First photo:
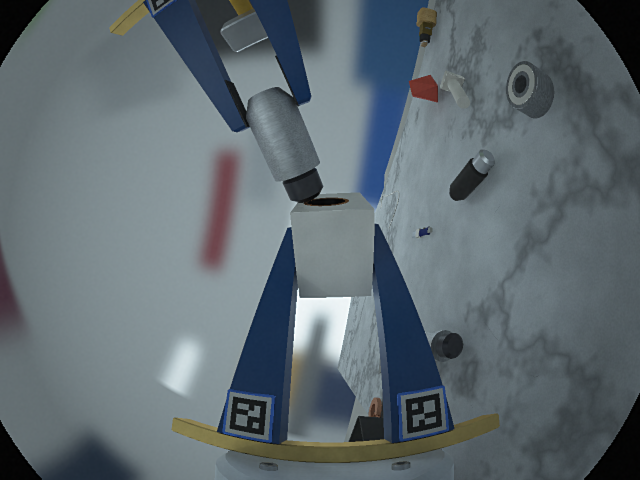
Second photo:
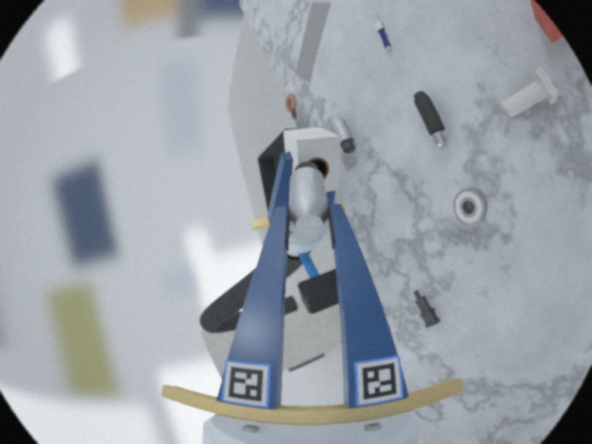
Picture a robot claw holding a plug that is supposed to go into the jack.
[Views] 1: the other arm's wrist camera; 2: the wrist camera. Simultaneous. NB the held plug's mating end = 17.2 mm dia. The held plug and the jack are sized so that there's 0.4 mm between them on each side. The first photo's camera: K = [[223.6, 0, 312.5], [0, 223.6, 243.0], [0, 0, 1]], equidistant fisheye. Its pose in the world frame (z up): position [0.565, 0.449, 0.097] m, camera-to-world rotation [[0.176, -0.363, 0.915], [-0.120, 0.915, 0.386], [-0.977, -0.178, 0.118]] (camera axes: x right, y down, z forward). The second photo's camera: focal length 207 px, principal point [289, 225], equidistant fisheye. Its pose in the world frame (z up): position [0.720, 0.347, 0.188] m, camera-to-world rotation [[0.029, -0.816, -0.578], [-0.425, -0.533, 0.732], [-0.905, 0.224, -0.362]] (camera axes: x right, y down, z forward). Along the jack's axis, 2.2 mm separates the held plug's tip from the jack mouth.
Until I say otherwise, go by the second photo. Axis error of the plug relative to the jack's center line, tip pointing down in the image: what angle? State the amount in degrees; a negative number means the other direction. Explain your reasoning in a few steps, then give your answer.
Tip at [306, 169]
50 mm back along its center line: [309, 220]
If it were straight, that would be at [336, 203]
The difference has a component of 17.7 px down in the image
At about 1.6 px/mm, that's 17.7 / 1.6 = 11.1 mm
Its rear end leans asin(11.1 / 50) = 13° that way, so its tip points up in the image
Final answer: -13
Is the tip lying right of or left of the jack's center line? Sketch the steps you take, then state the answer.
Tip at [306, 169], jack at [316, 170]
Gap along the axis ≈ 2.2 mm
Pushed straight in, it lands at [305, 168]
Its miss has a component of 11.1 px left
Scale that way ≈ 1.28 px/mm
Offset = 11.1 / 1.28 = 8.7 mm
Final answer: left
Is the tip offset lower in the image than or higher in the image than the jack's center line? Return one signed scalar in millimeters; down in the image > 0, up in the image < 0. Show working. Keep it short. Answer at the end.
Tip at [306, 169], jack at [316, 170]
Gap along the axis ≈ 2.2 mm
Pushed straight in, it lands at [305, 168]
Its miss has a component of 2.8 px up in the image
Scale that way ≈ 1.26 px/mm
Offset = 2.8 / 1.26 = 2.2 mm
Final answer: -2.2
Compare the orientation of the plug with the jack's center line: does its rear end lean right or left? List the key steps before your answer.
Tip at [306, 169]
50 mm back along its center line: [309, 220]
If it were straight, that would be at [336, 203]
The difference has a component of 23.2 px left
At about 1.75 px/mm, that's 23.2 / 1.75 = 13.3 mm
Its rear end leans asin(13.3 / 50) = 15° that way, so its tip points right
Final answer: left
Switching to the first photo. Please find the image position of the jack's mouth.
[326, 201]
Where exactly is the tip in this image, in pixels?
[308, 196]
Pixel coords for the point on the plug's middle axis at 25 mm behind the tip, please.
[287, 149]
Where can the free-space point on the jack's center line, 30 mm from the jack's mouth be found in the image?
[322, 137]
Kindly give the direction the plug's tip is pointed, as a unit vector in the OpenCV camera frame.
[0.36, 0.79, 0.49]
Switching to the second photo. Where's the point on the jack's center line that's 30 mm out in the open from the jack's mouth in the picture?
[333, 187]
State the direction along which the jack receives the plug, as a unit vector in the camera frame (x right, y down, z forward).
[-0.24, -0.57, 0.79]
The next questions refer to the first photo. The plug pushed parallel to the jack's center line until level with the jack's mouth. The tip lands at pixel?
[308, 201]
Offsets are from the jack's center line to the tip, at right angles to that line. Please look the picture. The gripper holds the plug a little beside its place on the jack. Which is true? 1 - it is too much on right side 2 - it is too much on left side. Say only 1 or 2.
2
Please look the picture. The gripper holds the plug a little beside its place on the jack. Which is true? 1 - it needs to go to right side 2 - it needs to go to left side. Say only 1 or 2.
1
